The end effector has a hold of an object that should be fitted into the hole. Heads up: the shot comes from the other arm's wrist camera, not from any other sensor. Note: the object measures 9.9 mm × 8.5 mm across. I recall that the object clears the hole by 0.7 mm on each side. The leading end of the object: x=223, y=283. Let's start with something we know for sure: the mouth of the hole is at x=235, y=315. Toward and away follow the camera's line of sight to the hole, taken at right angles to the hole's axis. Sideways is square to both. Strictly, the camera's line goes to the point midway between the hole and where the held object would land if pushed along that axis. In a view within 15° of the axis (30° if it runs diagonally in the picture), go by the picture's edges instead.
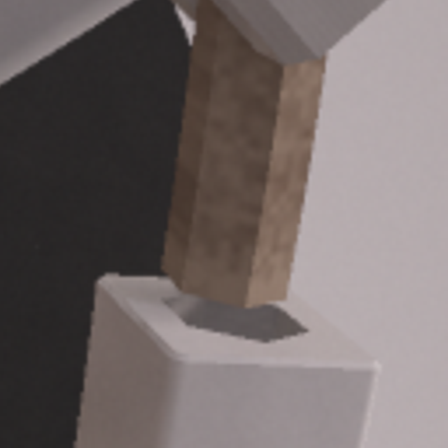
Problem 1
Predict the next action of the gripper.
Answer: Swing the object's rear end 3° to the far side, pivoting on its leading end. Twist it 3° counterclockwise, as seen from its rear end. Move the object 1 mm right and 3 mm to the near side. Then slide it straight in.
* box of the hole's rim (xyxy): [163, 292, 306, 341]
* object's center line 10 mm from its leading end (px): x=244, y=155
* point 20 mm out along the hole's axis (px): x=271, y=45
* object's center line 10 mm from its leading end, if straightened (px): x=241, y=153
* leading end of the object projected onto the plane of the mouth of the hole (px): x=220, y=301
